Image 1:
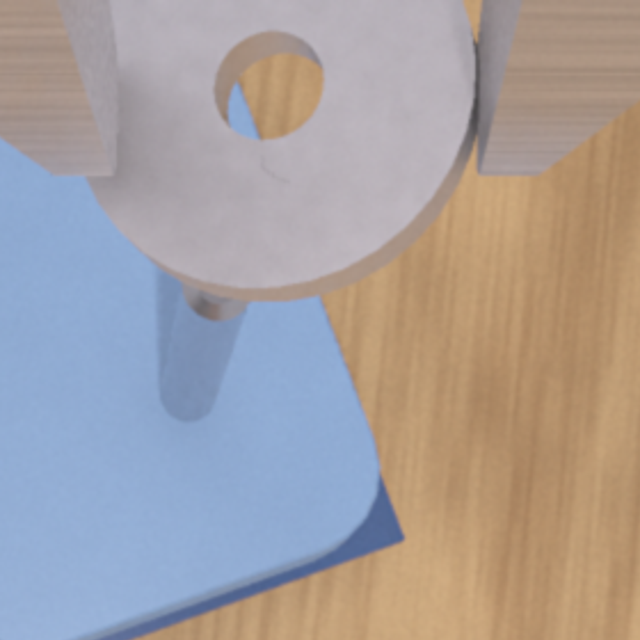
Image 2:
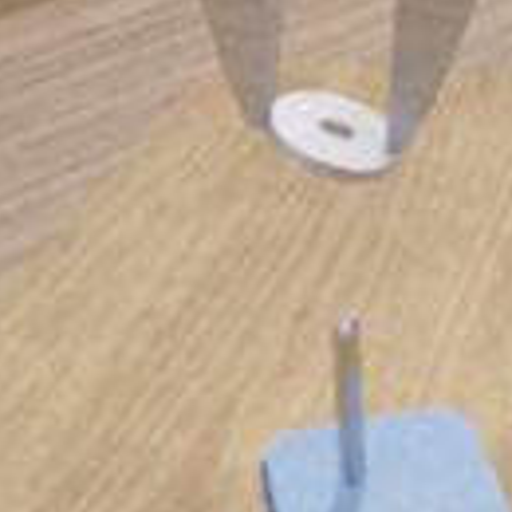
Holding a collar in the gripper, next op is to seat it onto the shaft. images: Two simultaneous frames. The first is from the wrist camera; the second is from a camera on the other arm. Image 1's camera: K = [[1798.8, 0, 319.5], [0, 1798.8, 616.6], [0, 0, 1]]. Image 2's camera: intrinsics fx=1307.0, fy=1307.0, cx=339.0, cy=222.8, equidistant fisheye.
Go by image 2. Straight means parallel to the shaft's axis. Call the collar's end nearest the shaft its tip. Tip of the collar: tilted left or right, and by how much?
Left by 19.1°
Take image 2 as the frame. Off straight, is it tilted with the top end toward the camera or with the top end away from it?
Top toward
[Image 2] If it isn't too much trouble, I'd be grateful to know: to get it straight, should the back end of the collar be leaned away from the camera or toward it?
Away
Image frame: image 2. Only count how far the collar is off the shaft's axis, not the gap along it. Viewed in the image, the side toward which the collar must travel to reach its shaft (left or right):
Right
